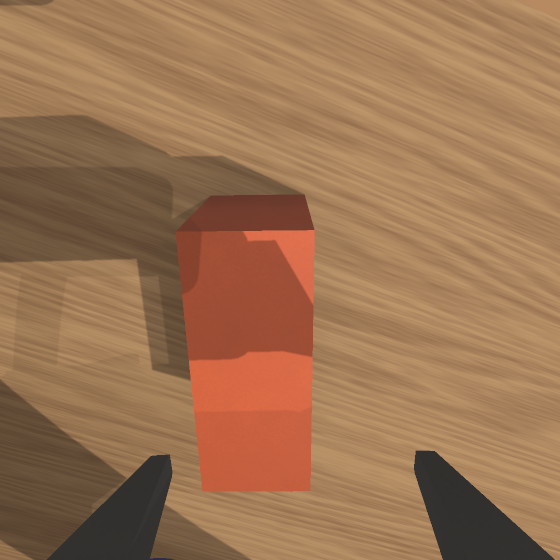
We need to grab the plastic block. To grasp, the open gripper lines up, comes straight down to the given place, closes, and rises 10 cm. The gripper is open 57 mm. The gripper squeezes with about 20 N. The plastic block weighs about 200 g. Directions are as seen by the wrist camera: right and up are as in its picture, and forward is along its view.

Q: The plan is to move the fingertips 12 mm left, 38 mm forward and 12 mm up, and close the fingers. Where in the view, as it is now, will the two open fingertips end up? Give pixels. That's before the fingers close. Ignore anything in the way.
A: (165, 374) and (341, 371)

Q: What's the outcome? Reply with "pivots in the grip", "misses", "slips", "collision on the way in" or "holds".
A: holds

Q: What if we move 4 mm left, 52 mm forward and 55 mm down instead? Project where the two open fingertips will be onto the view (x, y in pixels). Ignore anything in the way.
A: (197, 554) and (357, 552)

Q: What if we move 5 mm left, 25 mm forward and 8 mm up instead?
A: (174, 398) and (368, 394)

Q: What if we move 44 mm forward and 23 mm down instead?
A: (204, 475) and (372, 472)

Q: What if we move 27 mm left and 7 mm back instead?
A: (40, 476) and (299, 472)

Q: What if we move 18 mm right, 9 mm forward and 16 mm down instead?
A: (249, 511) and (474, 507)

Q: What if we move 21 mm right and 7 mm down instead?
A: (260, 491) and (505, 488)
